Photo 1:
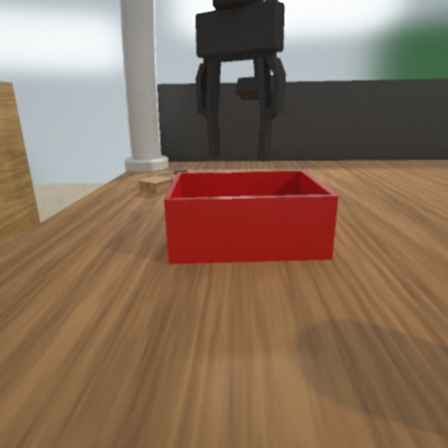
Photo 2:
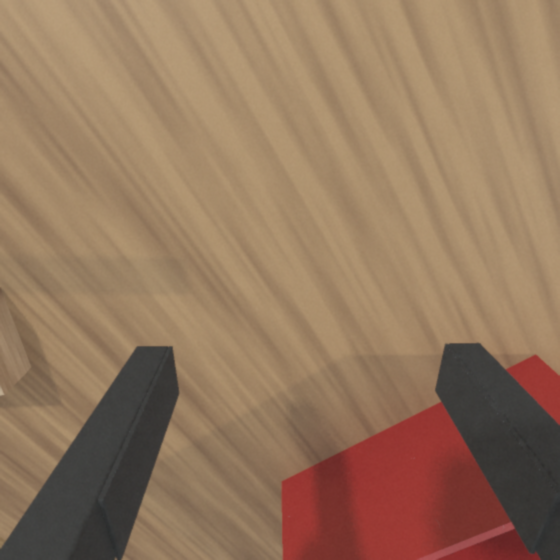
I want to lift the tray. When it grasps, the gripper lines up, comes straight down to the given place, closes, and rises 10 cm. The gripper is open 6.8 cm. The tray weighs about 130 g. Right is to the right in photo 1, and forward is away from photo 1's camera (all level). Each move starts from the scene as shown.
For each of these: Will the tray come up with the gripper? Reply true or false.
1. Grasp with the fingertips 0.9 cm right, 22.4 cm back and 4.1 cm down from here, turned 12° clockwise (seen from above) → false
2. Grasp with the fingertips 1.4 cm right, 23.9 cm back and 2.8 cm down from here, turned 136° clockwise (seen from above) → false
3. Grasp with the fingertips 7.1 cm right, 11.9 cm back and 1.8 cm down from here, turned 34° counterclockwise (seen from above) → true
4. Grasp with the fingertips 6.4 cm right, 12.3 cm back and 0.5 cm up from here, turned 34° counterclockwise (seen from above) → false
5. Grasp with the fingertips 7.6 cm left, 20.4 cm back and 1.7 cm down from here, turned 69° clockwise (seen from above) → false
